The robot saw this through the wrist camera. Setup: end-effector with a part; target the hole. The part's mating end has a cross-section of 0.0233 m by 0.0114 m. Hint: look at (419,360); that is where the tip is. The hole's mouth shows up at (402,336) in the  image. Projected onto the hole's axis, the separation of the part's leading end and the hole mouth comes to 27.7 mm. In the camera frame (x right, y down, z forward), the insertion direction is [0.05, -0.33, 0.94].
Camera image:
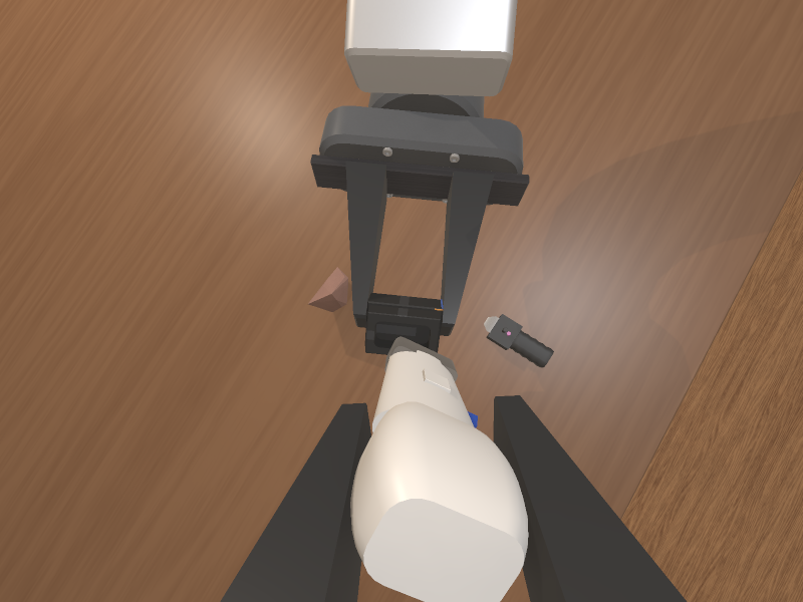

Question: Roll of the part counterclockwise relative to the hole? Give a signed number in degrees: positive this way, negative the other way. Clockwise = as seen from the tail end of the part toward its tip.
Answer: -21
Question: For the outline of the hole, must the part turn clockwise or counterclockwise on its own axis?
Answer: Counterclockwise
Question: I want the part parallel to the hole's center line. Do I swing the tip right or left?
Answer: Right
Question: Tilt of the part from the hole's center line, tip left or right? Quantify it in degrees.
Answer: 2 degrees left
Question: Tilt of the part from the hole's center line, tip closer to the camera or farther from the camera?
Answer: Farther
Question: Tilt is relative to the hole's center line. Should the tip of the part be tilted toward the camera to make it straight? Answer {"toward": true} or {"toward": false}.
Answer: {"toward": true}
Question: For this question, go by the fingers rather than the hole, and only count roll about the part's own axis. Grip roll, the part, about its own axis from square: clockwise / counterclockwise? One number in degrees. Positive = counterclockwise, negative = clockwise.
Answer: -30
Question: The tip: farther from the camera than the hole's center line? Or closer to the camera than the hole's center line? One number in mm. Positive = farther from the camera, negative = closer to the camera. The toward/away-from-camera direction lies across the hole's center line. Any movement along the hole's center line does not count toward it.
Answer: -3.1
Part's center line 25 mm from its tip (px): (423,390)
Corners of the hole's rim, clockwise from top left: (375,320), (431,326), (428,352), (373,346)
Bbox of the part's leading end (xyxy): [386, 335, 453, 385]
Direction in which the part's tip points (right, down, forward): [0.00, -0.22, 0.97]
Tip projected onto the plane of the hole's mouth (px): (420,331)
